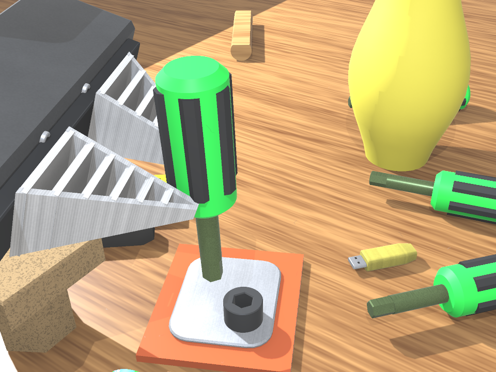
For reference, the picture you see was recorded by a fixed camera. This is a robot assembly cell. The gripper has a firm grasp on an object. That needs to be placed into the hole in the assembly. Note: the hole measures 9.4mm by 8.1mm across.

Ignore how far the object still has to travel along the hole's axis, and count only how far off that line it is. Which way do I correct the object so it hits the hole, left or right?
right
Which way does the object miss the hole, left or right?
left
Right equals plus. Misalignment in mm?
-12 mm
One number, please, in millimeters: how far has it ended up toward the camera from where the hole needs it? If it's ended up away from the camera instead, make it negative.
+12 mm
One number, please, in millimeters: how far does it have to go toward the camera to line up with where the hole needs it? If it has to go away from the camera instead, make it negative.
-12 mm
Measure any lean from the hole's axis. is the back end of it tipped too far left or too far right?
left
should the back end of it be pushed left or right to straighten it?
right
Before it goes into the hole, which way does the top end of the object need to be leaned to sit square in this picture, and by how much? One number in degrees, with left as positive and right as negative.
-2°
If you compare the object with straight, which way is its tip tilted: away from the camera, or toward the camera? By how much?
Away from the camera, 3 degrees
